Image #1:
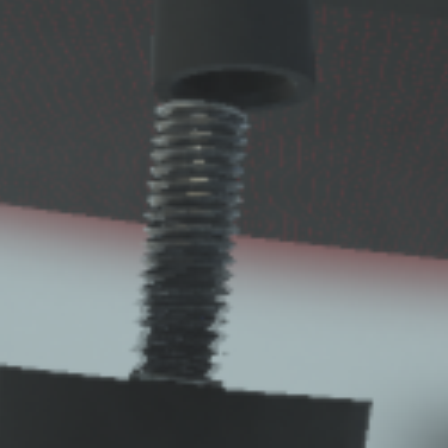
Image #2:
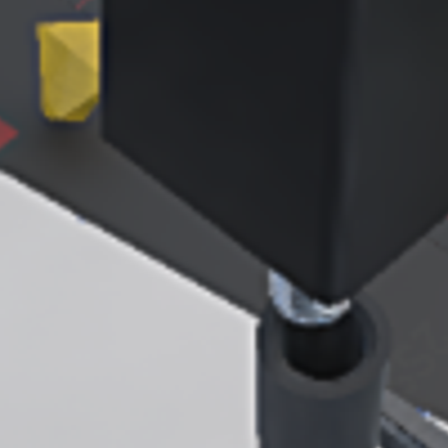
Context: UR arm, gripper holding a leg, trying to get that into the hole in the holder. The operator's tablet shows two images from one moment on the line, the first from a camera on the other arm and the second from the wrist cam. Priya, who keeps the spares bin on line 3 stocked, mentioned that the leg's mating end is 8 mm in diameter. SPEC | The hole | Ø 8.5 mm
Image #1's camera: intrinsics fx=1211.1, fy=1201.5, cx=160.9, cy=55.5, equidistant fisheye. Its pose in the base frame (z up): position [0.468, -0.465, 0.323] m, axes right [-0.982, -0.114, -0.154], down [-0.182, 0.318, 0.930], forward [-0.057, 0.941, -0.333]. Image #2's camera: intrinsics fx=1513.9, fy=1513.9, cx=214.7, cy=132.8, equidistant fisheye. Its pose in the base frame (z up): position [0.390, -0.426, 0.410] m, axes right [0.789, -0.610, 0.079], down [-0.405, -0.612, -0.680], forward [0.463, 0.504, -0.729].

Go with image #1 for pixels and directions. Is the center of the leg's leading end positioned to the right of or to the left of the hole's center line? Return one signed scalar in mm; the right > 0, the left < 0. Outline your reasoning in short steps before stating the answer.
Tip at (202, 110), hole at (234, 89)
Gap along the axis ≈ 0.6 mm
Pushed straight in, it lands at (202, 103)
Its miss has a component of 31.3 px to the left
Scale that way ≈ 12.11 px/mm
Offset = 31.3 / 12.11 = 2.6 mm
Final answer: -2.6
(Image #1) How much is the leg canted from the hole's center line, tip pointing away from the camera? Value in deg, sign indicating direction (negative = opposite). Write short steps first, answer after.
If it were straight, the leg would be seen about 73° from end-on
It's seen about 77° from end-on
Its rear end leans 77 - 73 = 4° further from the camera, so its tip points nearer to the camera
Final answer: -4
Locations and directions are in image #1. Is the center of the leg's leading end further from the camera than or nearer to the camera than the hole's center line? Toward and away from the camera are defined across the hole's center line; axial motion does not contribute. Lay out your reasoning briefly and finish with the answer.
Image #1: tip at (202, 110), hole at (234, 89)
Image #2: tip at (311, 293), hole at (323, 337)
Let g be the gap along the axis, d the offset away from image #1's camera, and s the offset to the right in image #1
s ≈ -2.6 mm
In image #1 it looks 1.7 mm out along the axis: 0.95 g + 0.3 d = 1.7
In image #2 it looks -1.5 mm across the axis (right is positive): -0.79 d - 0.62 s = -1.5
Solving: g = 0.5 mm, d = 3.9 mm
Final answer: further
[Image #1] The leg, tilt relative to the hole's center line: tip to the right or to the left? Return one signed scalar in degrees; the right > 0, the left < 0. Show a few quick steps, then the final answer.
Tip at (202, 110)
20 mm back along its center line: (179, 346)
If it were straight, that would be at (202, 346)
The difference has a component of 23.3 px to the left
At about 12.41 px/mm, that's 23.3 / 12.41 = 1.9 mm
Its rear end leans asin(1.9 / 20) = 5° that way, so its tip points to the right
Final answer: 5
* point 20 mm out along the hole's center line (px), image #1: (235, 335)
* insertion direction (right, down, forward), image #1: [0.01, -0.94, 0.33]
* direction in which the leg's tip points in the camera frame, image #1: [0.10, -0.96, 0.27]
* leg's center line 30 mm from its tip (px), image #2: (324, 70)
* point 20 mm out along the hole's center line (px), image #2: (330, 219)
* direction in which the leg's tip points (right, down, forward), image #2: [0.01, 0.69, 0.72]
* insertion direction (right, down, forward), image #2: [0.03, 0.61, 0.79]
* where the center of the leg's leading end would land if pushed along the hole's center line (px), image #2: (310, 296)
